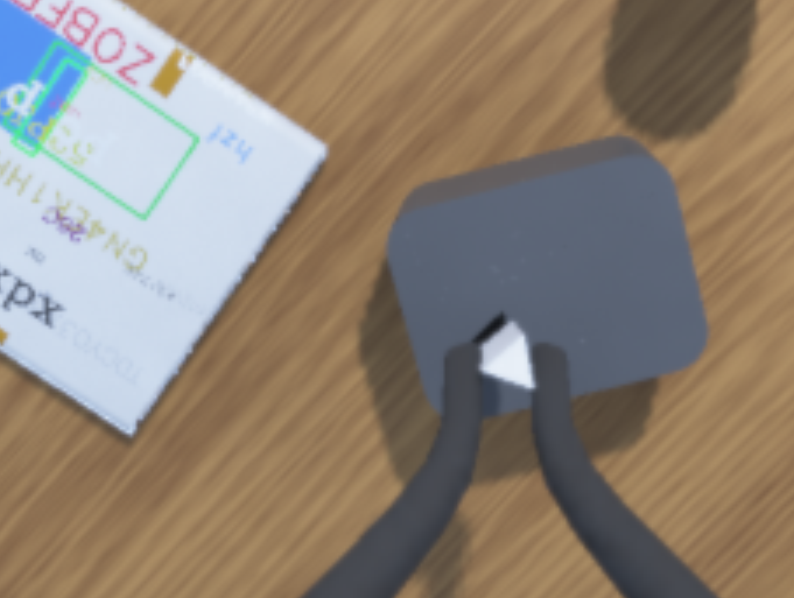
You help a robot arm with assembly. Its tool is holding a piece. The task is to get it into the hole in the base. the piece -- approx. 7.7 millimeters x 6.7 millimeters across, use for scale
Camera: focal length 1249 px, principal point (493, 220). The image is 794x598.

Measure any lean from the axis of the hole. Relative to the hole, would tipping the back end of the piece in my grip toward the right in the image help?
No
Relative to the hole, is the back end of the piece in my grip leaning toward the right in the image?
Yes
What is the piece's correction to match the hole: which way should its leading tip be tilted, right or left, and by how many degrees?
Right, 2 degrees
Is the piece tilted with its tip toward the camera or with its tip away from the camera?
It's tilted 11° with its tip away from the camera.
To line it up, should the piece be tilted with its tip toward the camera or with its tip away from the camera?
Tilt it 11° with its tip toward the camera.
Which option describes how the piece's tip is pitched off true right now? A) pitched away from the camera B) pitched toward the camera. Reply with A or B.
A
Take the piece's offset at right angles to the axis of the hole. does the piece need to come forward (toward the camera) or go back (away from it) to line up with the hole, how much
back, 2.1 mm
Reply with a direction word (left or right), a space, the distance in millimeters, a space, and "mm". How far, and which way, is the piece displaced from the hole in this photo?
right 1.4 mm
